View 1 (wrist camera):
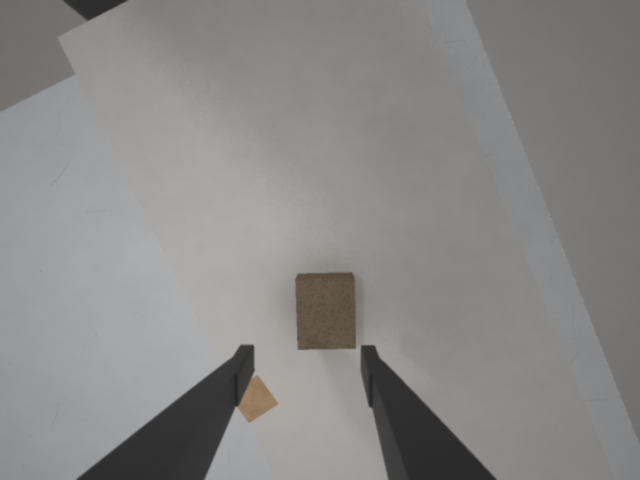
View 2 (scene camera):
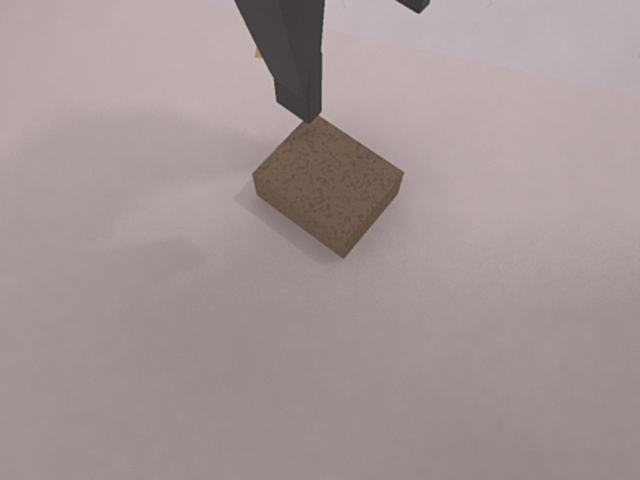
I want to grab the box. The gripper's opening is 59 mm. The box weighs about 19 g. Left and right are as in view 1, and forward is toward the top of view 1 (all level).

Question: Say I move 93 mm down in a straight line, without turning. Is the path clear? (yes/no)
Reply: no
